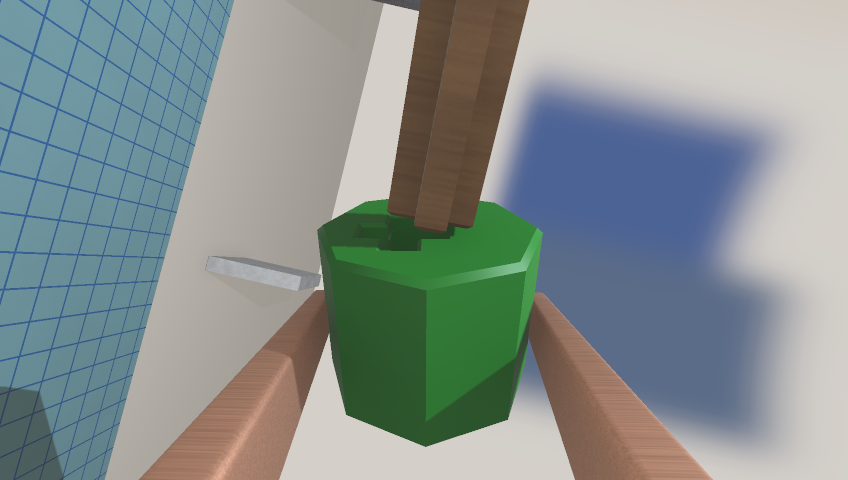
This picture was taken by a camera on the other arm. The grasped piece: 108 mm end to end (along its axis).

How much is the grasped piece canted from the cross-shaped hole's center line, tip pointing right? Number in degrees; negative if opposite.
-11

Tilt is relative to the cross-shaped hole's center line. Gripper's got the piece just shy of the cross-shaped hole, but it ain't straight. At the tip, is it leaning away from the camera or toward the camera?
Toward

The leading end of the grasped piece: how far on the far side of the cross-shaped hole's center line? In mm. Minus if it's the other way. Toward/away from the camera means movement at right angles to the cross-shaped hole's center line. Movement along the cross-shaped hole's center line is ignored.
-0.3

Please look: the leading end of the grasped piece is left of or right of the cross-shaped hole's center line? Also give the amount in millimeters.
7.0 mm right

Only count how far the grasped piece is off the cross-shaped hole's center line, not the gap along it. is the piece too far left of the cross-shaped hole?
no

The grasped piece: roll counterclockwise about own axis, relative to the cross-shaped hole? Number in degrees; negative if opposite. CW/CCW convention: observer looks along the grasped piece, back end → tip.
1
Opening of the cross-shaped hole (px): [402, 230]
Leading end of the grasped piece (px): [429, 218]
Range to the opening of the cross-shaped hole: 10.4 cm
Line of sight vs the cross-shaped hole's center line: 67°
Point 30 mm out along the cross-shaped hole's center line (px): [399, 110]
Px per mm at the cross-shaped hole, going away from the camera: 1.5
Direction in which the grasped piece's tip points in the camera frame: [-0.18, 0.91, 0.37]
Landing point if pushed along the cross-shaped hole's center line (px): [429, 230]
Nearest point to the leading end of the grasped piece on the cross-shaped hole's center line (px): [402, 218]
